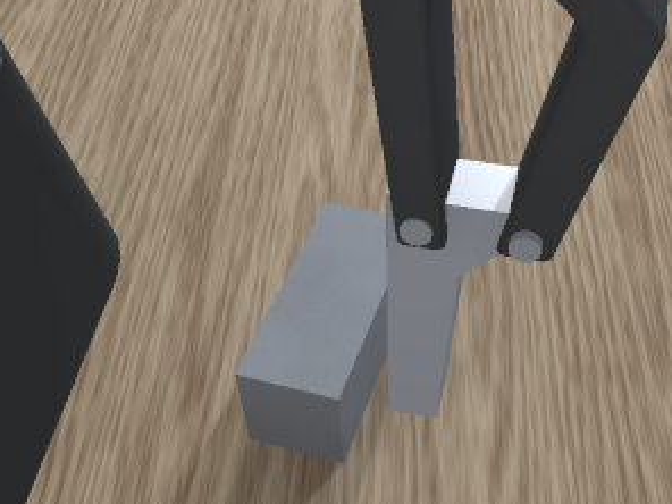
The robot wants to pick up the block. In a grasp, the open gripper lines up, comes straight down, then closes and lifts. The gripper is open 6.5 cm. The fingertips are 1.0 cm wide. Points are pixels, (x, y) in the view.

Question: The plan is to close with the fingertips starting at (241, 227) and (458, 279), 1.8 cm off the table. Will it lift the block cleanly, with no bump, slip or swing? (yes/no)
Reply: yes
